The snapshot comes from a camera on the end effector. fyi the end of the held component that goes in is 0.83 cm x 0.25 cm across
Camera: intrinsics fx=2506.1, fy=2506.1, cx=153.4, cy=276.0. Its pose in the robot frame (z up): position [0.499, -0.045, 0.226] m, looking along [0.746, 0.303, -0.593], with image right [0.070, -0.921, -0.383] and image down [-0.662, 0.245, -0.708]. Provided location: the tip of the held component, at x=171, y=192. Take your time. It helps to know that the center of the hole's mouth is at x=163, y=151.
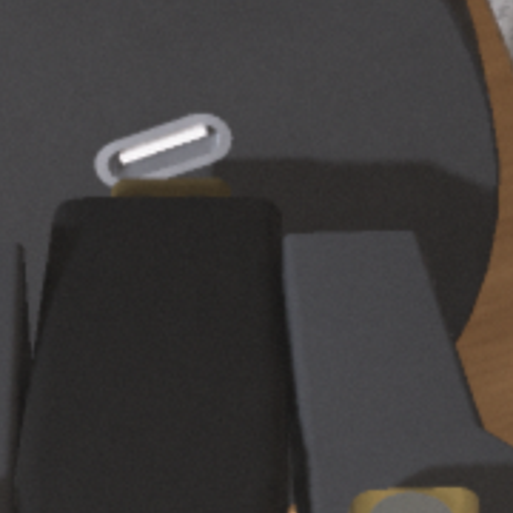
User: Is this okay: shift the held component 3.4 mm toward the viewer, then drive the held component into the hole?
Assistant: No. That move goes the wrong way. Tilt the held component's tail end 3° to the right and 10° away from the viewer, pivoting on its leading end. Twist it 21° anticlockwise, as seen from its tail end. Move the held component 3.4 mm away from the viewer. Then slide it straight in.
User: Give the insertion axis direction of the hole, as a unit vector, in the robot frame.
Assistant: [1.00, 0.10, 0.00]
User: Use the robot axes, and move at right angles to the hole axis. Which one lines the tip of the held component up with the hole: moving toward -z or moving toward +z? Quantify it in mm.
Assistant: 3.1 mm -z
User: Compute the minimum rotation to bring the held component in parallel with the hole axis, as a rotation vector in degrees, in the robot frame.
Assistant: [1, -10, -1]
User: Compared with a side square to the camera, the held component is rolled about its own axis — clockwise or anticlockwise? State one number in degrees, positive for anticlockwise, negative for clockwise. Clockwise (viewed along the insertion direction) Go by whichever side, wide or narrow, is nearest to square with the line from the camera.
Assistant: 4
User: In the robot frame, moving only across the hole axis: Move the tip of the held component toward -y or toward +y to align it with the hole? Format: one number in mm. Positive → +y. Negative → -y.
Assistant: 1.6
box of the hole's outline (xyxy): [107, 123, 219, 179]
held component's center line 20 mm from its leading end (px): x=162, y=341
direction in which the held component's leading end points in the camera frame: [0.03, -0.49, 0.87]
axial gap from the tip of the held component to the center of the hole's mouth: 9.3 mm
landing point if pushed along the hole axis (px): x=167, y=113
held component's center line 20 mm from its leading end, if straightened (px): x=178, y=386
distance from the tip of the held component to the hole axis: 3.5 mm
